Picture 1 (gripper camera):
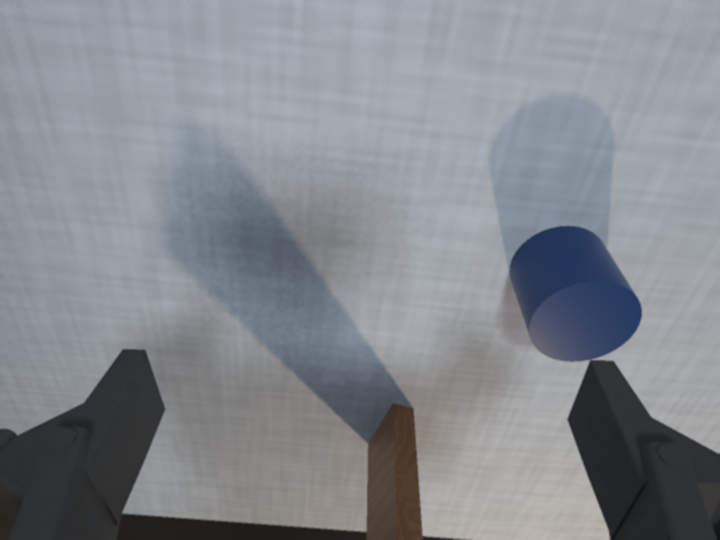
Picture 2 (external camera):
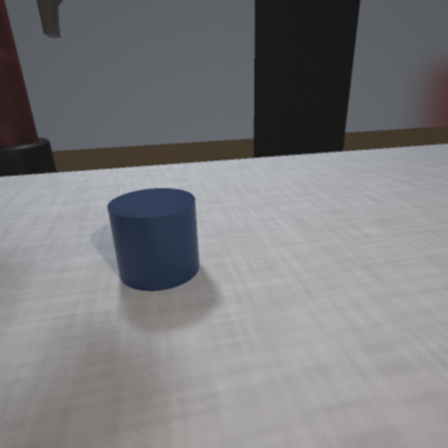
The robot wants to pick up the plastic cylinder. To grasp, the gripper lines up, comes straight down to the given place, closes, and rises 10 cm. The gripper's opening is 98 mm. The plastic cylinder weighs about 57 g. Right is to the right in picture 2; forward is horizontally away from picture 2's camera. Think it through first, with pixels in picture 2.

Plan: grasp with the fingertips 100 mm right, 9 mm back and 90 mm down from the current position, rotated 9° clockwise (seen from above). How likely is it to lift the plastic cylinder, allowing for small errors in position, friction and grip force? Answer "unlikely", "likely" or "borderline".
Open fingertips: (67, 215) and (241, 202)
Their height above the table: 31 mm
Way in: clear.
The fingers overlap it by 10 mm from their tips.
Width at the pads: 43 mm
Once gripped, the pads press on it about 15° from head-on.
Weight: about 57 g
Center of mass: (156, 236), 14 mm horizontally from the middle of where it's gripped
The pads can hold that.
Answer: likely
